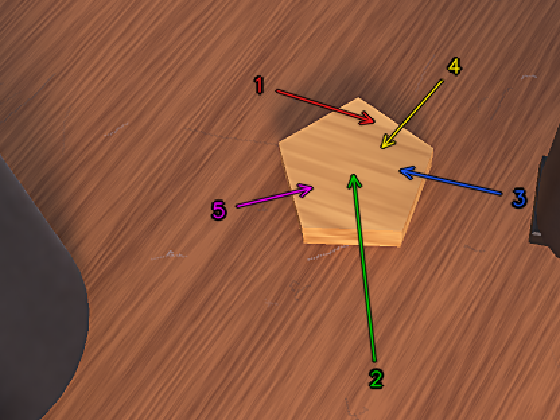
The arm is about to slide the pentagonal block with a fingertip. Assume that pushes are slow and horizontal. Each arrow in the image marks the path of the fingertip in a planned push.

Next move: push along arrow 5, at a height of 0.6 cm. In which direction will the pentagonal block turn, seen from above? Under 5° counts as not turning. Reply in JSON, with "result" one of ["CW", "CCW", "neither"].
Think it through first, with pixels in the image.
The push goes from [237, 206] to [310, 188].
In the image, it goes mostly right.
The center of mass is at [355, 176].
The push's line passes through the center of mass.
Pushing right, through the center of mass, slides it with almost no turn.
Answer: {"result": "neither"}
